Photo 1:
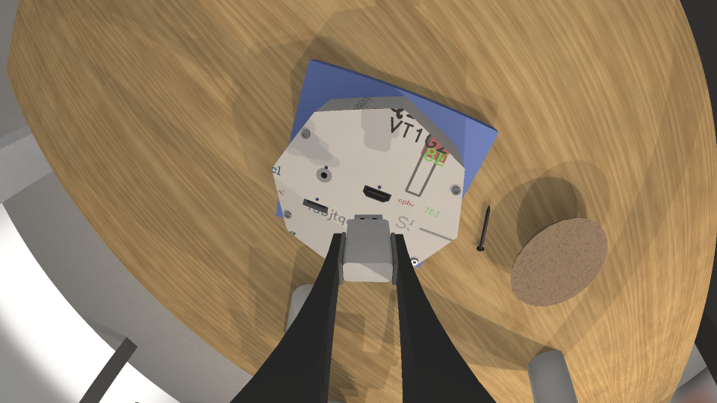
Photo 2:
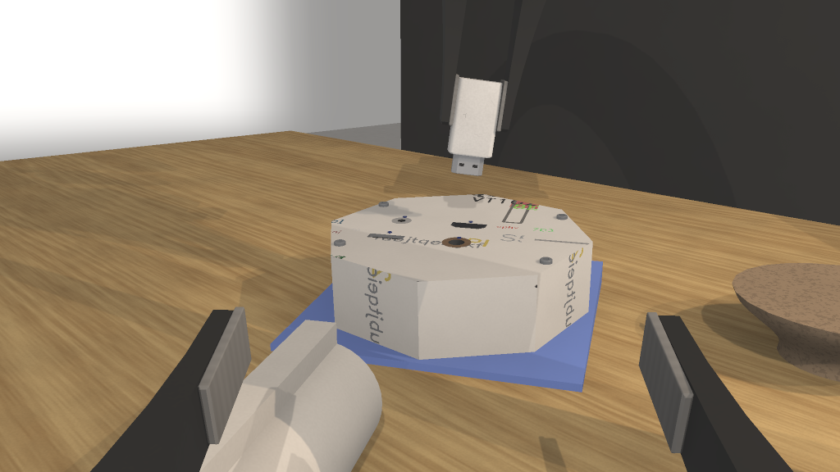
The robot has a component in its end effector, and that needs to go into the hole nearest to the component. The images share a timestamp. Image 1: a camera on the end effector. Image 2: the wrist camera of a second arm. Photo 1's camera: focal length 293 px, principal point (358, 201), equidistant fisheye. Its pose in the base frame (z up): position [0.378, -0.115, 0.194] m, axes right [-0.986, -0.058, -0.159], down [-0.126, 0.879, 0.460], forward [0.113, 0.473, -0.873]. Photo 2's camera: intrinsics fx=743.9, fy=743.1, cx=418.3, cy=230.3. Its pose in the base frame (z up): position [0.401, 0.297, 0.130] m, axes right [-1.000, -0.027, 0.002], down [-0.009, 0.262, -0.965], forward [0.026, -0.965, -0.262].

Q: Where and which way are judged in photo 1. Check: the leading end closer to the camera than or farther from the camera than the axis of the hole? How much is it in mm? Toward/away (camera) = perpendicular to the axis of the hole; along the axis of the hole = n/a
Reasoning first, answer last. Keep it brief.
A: Photo 1: leading end at (368, 218), hole at (376, 194)
Photo 2: leading end at (466, 173), hole at (468, 225)
Let g be the gap along the axis, d the offset away from photo 1's camera, and s the offset to the right in photo 1
s ≈ -0.9 mm
In photo 1 it looks 12.6 mm out along the axis: 0.51 g + 0.86 d = 12.6
In photo 2 it looks 23.6 mm out along the axis: 0.95 g - 0.32 d - 0.03 s = 23.6
Solving: g = 24.8 mm, d = -0.1 mm
So: Closer, 0.1 mm
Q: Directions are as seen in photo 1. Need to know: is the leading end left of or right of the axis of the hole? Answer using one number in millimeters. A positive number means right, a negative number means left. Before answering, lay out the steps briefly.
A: Leading end at (368, 218), hole at (376, 194)
Gap along the axis ≈ 24.8 mm
Pushed straight in, it lands at (374, 194)
Its miss has a component of 1.6 px left
Scale that way ≈ 1.72 px/mm
Offset = 1.6 / 1.72 = 0.9 mm
So: -0.9
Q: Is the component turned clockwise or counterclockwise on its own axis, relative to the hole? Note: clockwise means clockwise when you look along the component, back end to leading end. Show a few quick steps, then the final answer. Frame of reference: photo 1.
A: Across its leading end, its midline runs from (354, 218) to (382, 218)
Matched to the hole, that would run from (355, 214) to (381, 222)
So it's rolled about 19° counterclockwise
So: Counterclockwise
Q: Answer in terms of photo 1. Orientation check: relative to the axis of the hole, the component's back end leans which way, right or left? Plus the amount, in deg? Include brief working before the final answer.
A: Leading end at (368, 218)
30 mm back along its center line: (368, 253)
If it were straight, that would be at (357, 257)
The difference has a component of 9.0 px right
At about 2.35 px/mm, that's 9.0 / 2.35 = 3.8 mm
Its back end leans asin(3.8 / 30) = 7° that way, so its leading end points left
So: Right, 7 degrees
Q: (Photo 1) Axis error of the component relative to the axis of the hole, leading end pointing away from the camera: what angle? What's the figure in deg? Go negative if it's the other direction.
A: 6
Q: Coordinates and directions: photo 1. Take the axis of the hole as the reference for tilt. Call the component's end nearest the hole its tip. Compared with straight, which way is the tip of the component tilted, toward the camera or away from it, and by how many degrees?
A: Away from the camera, 6°
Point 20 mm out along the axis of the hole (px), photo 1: (371, 213)
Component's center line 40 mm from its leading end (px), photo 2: (479, 85)
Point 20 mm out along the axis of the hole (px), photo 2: (468, 184)
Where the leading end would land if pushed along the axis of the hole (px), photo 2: (466, 225)
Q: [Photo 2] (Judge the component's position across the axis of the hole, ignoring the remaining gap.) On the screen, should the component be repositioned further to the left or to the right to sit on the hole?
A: It should be repositioned further to the right.
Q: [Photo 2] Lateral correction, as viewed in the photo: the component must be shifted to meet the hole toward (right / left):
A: Right
